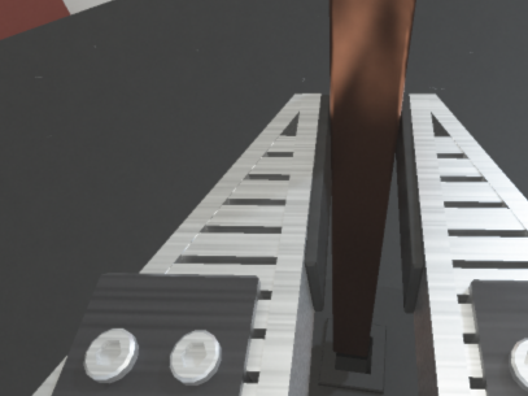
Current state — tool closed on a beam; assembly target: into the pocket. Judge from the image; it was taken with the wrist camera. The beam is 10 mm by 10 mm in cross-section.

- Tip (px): (351, 336)
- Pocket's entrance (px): (354, 352)
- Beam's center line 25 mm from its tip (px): (354, 298)
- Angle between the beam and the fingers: 92.1°
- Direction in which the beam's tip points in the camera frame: [-0.02, 0.71, 0.70]
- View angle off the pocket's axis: 19.9°
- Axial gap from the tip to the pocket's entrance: 8.2 mm
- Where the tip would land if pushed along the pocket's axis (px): (350, 346)
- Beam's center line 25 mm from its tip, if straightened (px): (359, 297)
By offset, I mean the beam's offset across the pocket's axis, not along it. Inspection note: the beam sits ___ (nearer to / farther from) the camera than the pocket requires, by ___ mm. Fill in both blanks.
Farther from, 1.3 mm
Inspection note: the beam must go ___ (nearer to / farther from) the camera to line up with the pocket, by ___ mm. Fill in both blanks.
Nearer to, 1.3 mm
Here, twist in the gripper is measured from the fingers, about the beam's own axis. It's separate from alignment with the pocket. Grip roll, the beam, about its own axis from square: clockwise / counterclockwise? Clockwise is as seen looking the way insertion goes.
Clockwise
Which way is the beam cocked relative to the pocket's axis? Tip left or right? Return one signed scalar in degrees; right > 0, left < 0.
2.5
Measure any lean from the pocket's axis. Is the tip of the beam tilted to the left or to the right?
The tip is tilted to the right.
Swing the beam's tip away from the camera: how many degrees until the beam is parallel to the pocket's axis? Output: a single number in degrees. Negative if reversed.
-1.4
